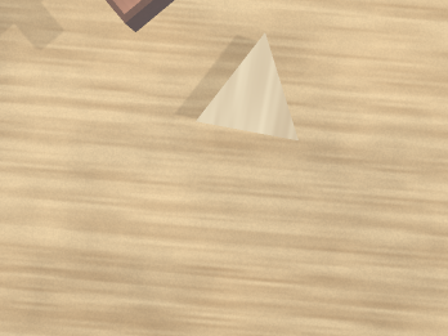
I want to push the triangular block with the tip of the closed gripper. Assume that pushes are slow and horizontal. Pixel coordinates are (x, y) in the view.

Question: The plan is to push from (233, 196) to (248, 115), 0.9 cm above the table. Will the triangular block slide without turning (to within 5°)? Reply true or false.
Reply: true

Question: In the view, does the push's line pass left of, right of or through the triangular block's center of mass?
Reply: Through it

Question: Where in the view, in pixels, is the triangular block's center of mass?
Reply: (251, 98)

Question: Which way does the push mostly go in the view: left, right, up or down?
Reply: up
